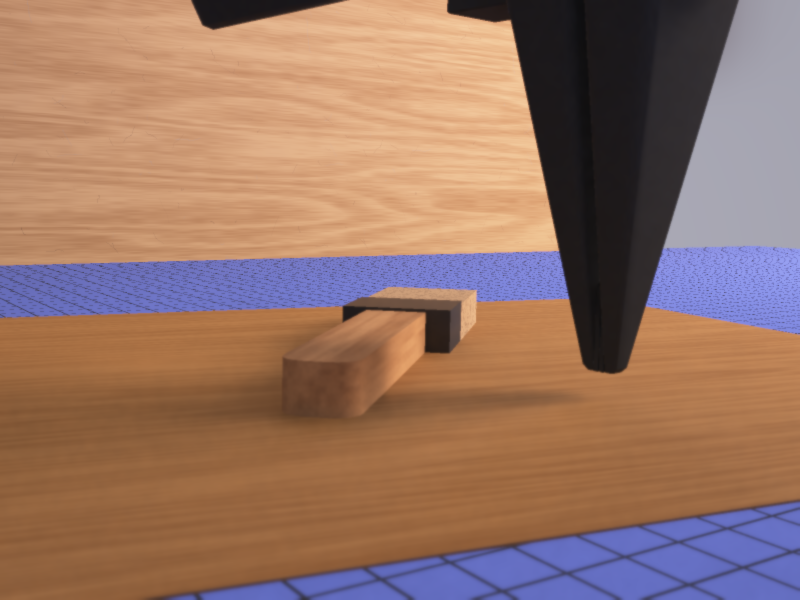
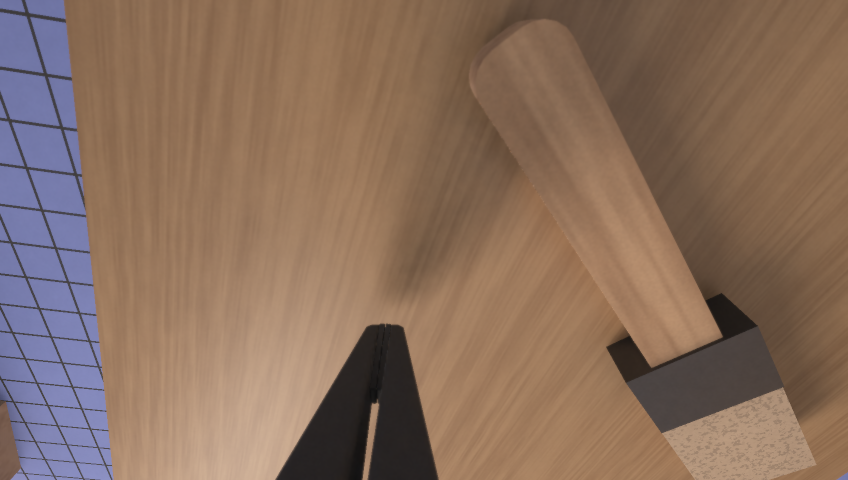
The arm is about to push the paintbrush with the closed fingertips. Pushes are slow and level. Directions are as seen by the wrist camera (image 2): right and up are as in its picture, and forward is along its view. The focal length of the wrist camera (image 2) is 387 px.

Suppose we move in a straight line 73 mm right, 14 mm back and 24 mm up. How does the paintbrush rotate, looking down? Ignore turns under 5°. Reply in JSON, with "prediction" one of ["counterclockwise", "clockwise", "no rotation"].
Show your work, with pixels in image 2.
The push goes from (385, 330) to (695, 241).
In image 2, it goes mostly right.
The center of mass is at (674, 339).
The push's line passes above the center of mass.
Pushing right, above the center of mass, turns it clockwise.
Answer: {"prediction": "clockwise"}
